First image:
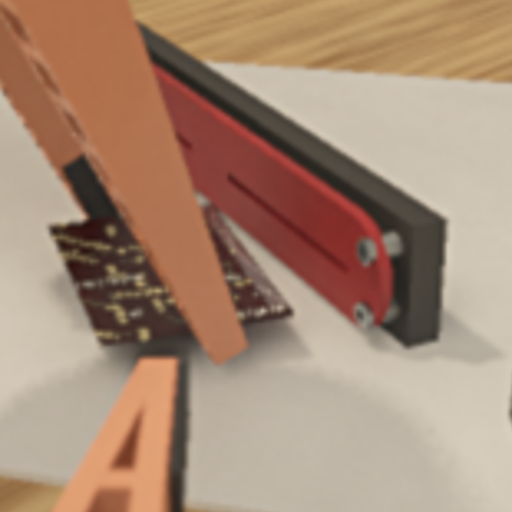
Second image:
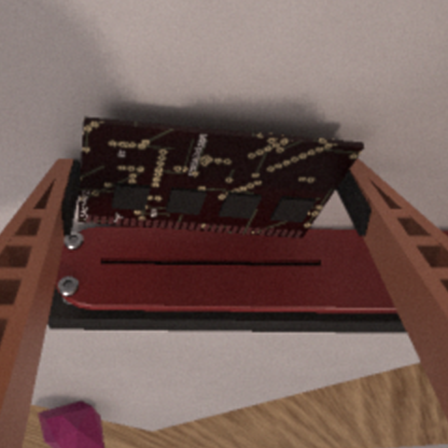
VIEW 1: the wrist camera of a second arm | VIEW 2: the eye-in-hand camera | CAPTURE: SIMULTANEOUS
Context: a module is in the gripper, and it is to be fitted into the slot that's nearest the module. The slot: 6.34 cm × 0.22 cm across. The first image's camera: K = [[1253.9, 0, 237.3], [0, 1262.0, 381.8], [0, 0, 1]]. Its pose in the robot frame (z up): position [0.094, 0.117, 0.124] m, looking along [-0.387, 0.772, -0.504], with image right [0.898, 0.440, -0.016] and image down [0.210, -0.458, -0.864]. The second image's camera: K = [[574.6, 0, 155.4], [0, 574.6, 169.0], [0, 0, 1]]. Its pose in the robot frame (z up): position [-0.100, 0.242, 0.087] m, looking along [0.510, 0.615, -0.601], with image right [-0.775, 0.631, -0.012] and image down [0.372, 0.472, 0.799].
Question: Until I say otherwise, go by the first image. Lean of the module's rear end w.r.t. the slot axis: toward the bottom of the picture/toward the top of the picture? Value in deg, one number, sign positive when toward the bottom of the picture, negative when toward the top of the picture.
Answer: -4
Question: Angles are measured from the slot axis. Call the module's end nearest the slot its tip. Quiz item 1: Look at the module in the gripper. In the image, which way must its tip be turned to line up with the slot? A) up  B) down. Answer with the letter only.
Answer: A
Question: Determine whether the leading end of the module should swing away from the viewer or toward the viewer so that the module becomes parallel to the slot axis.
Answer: Away
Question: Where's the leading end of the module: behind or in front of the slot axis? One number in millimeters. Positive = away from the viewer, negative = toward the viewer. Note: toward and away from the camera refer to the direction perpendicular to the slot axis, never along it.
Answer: -3
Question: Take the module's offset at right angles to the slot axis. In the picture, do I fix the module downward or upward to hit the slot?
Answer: Fix it upward in the picture.
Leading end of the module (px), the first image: (249, 255)
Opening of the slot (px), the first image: (282, 220)
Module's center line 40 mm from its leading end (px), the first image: (76, 279)
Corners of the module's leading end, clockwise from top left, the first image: (213, 205), (292, 308), (292, 314), (213, 211)
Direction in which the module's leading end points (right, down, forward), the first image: [0.96, -0.16, 0.24]
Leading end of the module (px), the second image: (192, 228)
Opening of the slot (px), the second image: (210, 261)
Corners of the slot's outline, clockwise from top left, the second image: (102, 257), (318, 259), (319, 266), (102, 264)
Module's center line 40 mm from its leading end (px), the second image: (226, 135)
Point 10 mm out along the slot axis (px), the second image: (213, 244)
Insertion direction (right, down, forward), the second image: [0.00, 0.60, 0.80]
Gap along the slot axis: 11 mm
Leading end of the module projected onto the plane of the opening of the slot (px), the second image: (190, 248)
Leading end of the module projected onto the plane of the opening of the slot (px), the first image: (293, 245)
